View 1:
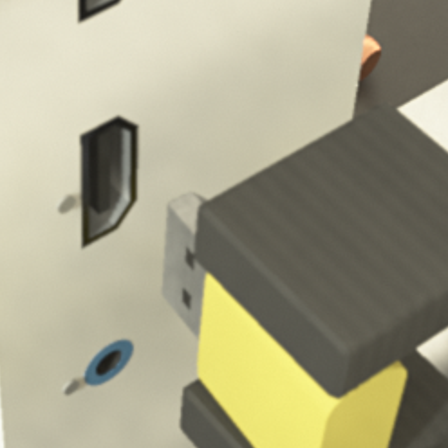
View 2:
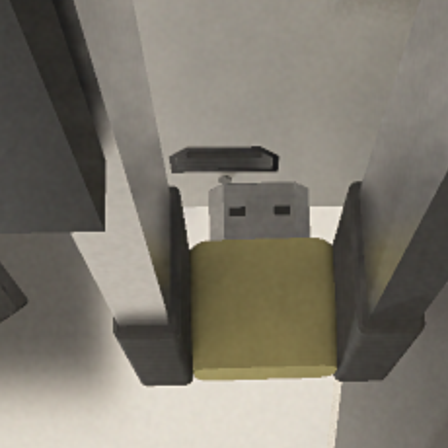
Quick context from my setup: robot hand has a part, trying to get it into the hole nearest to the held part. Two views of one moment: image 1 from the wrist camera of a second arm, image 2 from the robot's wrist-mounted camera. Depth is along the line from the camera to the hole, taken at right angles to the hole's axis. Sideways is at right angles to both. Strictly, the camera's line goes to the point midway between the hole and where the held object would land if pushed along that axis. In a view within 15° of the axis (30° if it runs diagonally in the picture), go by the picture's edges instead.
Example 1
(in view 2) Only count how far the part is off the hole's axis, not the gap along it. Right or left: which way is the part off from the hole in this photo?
It's off to the right.
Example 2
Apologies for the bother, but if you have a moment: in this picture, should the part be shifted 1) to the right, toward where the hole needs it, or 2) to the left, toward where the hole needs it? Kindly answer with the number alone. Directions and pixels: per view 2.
2
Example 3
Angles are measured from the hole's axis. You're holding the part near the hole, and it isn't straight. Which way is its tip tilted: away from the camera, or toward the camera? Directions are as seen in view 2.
toward
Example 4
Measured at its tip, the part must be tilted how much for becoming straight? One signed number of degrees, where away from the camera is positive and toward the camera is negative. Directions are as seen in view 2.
+4°
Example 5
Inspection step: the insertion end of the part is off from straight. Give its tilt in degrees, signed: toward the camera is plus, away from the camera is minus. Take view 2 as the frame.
4°
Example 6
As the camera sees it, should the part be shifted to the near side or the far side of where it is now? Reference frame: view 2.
the far side
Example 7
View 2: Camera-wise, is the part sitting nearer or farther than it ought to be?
nearer
